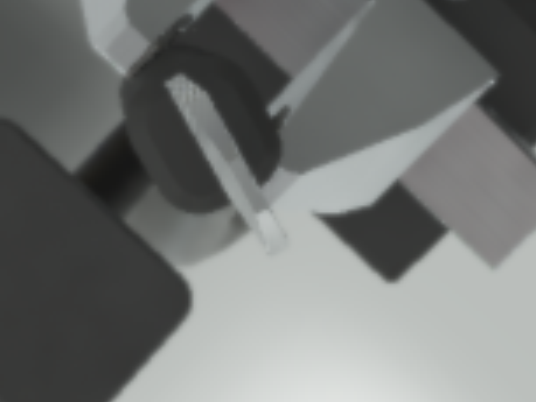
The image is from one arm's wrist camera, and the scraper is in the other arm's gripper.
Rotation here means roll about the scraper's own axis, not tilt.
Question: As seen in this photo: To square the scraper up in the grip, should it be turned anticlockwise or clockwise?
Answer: Anticlockwise
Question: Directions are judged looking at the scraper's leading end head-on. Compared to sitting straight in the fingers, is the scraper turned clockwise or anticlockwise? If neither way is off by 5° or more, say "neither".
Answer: Clockwise
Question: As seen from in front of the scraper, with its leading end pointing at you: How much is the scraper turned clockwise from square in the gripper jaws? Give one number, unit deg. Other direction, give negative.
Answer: 18
